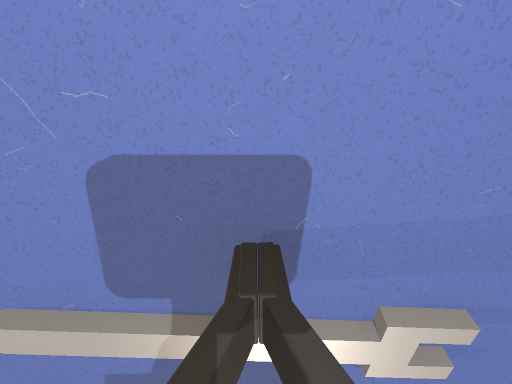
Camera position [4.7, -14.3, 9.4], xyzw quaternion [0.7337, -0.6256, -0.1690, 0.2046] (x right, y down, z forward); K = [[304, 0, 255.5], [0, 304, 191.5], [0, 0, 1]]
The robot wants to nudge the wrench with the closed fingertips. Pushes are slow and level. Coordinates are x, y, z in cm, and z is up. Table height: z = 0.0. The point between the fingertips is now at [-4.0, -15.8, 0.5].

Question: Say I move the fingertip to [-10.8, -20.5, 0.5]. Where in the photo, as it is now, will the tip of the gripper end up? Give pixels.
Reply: [324, 370]

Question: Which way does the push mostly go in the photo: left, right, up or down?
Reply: down

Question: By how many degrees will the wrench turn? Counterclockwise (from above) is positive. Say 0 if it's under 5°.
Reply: -20
